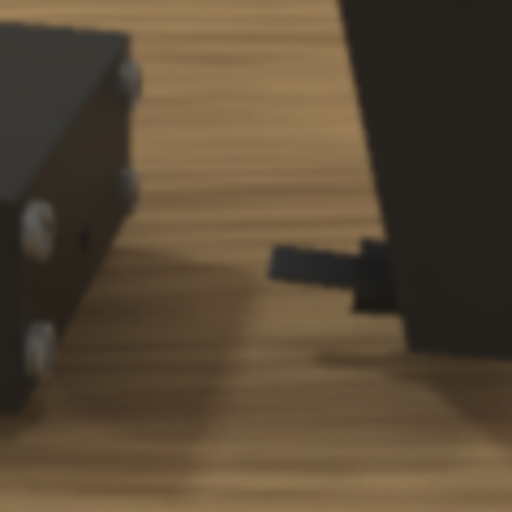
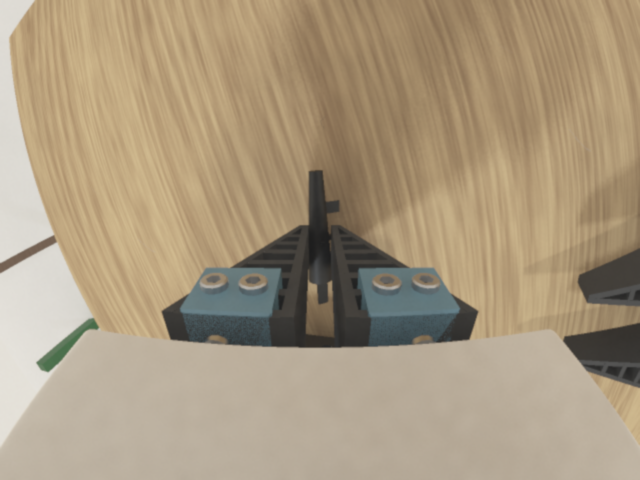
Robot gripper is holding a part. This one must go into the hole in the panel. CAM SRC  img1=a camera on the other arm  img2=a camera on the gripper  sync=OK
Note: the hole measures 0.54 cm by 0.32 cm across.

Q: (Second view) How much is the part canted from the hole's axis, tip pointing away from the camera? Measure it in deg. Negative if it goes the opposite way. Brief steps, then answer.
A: Tip at (322, 302)
50 mm back along its center line: (316, 184)
If it were straight, that would be at (320, 185)
The difference has a component of 1.2 px away from the camera
At about 0.56 px/mm, that's 1.2 / 0.56 = 2.1 mm
Its tail end leans asin(2.1 / 50) = 2° that way, so its tip points towards the camera
So: -2
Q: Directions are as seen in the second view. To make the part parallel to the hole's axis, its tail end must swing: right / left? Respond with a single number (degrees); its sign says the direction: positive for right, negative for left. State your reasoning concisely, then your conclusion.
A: Tip at (322, 302)
50 mm back along its center line: (316, 184)
If it were straight, that would be at (320, 185)
The difference has a component of 4.0 px left
At about 2.73 px/mm, that's 4.0 / 2.73 = 1.5 mm
Its tail end leans asin(1.5 / 50) = 2° that way, so its tip points right
So: 2
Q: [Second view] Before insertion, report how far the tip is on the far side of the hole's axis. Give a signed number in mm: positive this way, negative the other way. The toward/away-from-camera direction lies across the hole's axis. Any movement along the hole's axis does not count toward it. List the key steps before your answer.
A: The second view: tip at (322, 302), hole at (326, 347)
The first view: tip at (269, 264), hole at (84, 239)
Let g be the gap along the axis, d the offset away from the second view's camera, and s the offset to the right in the second view
s ≈ -1.8 mm
In the second view it looks 19.1 mm out along the axis: 0.75 g + 0.66 d + 0.01 s = 19.1
In the first view it looks 0.8 mm across the axis (down is positive): 0.81 d + 0.58 s = 0.8
Solving: g = 23.5 mm, d = 2.3 mm
So: 2.3
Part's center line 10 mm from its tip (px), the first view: (348, 274)
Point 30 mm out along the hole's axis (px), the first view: (320, 263)
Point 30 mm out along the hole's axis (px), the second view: (326, 291)
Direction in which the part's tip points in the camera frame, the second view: [0.05, 0.94, 0.33]
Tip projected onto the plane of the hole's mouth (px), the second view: (322, 344)
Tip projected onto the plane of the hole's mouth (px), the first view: (88, 246)
